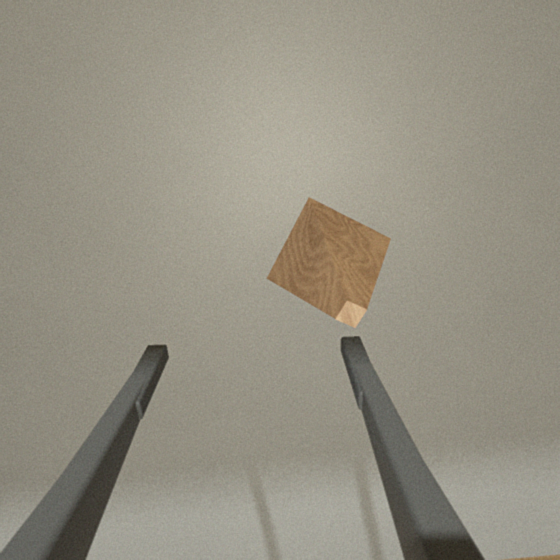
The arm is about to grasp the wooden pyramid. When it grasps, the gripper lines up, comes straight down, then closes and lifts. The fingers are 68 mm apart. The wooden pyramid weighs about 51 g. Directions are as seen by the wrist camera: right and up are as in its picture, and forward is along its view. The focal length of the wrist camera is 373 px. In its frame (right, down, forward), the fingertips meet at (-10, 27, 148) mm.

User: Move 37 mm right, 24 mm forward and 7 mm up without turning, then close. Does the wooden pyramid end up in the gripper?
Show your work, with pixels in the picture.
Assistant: Open fingertips: (265, 325) and (412, 319)
Their height above the table: 59 mm
Way in: clear.
The fingers overlap it by 7 mm from their tips.
They meet a corner or a slope.
That's too steep for friction to hold.
Answer: No.
